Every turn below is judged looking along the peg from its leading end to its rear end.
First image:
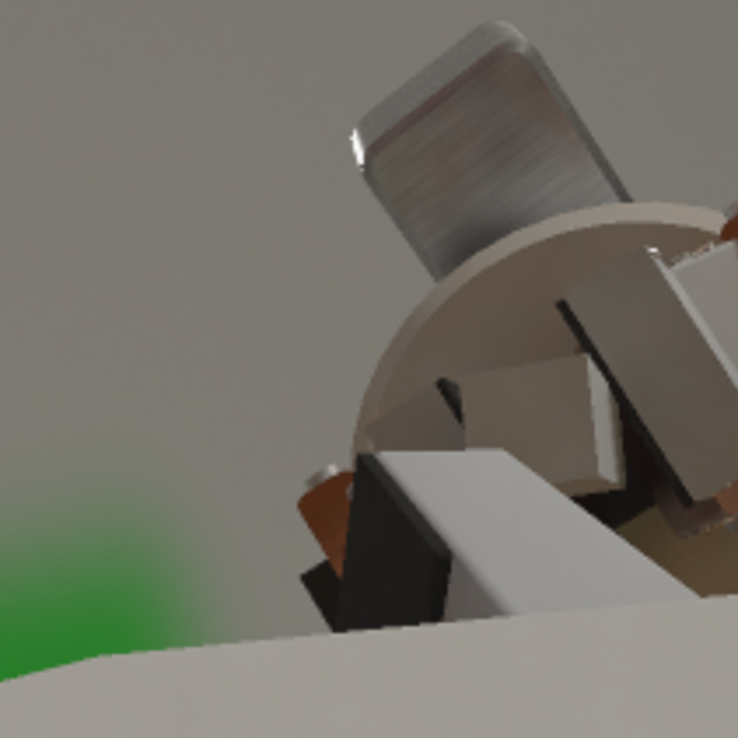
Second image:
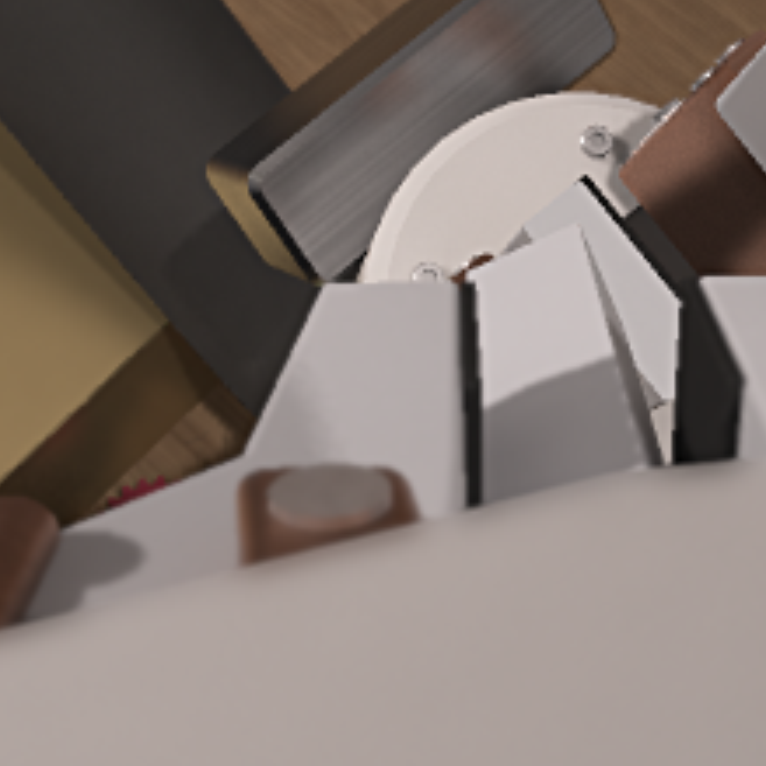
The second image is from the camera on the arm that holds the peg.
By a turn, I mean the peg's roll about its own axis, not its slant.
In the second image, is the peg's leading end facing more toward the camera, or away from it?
Away
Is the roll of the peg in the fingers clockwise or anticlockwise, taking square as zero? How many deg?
Clockwise, 24°
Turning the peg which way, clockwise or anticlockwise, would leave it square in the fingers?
Anticlockwise
